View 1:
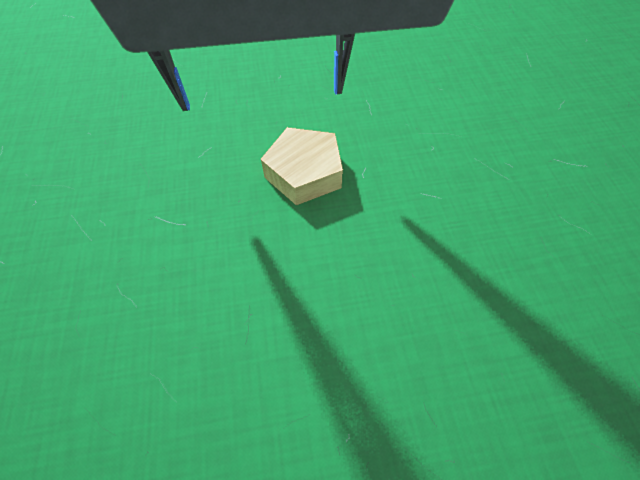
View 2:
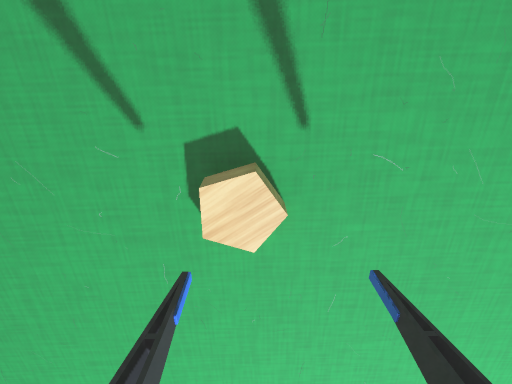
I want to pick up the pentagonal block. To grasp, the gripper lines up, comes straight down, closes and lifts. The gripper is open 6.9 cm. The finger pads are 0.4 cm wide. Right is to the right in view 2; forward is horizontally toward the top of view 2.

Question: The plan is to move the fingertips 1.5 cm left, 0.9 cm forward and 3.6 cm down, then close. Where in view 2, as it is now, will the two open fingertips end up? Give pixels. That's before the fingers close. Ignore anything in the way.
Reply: (176, 210) and (313, 210)

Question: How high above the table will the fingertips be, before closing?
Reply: 0.6 cm

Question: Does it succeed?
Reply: Yes

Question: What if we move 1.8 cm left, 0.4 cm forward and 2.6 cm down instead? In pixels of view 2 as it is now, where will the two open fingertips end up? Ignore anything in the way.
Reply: (164, 231) and (309, 230)

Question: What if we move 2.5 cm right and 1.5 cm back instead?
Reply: (256, 303) and (424, 301)

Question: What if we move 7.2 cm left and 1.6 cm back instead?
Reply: (19, 307) and (187, 306)

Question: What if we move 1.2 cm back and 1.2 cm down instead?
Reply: (200, 278) and (353, 277)
